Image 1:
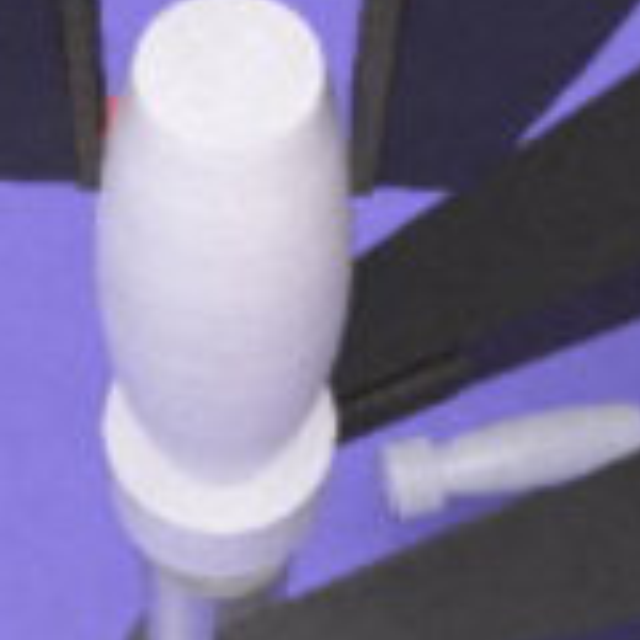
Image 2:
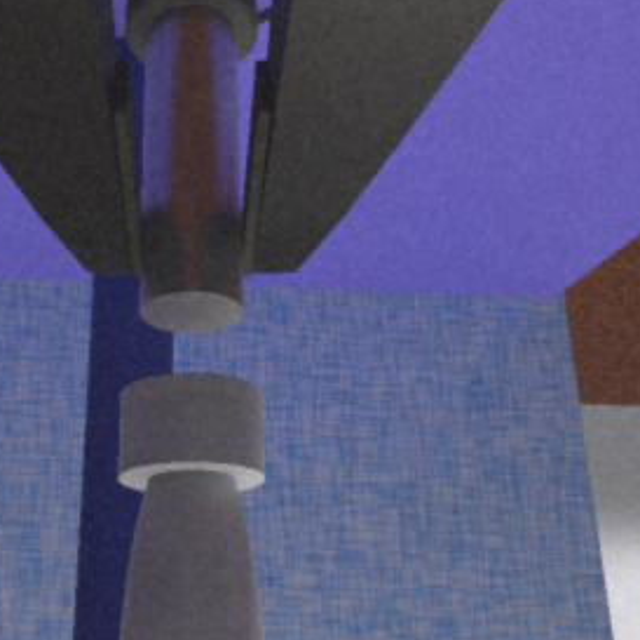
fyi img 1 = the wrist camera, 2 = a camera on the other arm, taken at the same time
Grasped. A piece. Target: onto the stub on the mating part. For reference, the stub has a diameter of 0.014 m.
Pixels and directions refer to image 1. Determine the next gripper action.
It's lined up and straight, so push it straight on.
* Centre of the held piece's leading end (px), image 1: [218, 474]
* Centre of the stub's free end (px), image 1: [217, 522]
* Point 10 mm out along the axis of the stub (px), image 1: [218, 481]
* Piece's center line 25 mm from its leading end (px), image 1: [221, 348]
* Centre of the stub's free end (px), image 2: [191, 313]
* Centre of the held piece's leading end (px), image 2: [191, 394]
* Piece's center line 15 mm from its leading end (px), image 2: [191, 511]
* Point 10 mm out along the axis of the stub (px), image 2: [191, 384]
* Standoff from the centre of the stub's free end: 11.4 mm
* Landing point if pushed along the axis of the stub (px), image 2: [191, 313]
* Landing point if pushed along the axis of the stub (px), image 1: [217, 522]
